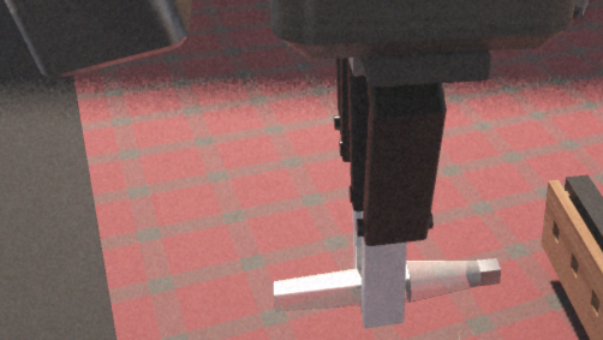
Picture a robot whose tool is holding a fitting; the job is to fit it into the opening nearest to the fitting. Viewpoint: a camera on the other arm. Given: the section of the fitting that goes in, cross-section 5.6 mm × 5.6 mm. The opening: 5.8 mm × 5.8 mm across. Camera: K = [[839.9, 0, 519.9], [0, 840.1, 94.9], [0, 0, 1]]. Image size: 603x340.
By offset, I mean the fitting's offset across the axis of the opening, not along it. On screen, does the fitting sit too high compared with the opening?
Yes
